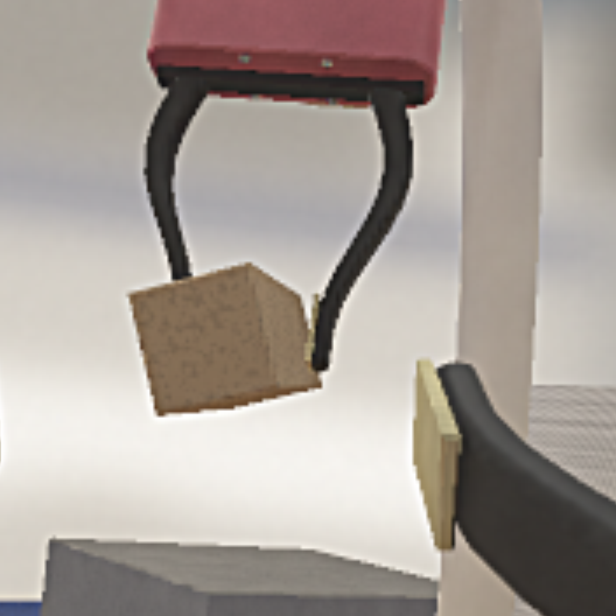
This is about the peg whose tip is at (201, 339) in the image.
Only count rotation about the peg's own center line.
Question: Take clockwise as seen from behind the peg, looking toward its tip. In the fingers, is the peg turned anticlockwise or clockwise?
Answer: clockwise

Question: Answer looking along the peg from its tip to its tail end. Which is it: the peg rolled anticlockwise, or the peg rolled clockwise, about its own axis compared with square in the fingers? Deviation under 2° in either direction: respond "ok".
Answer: anticlockwise
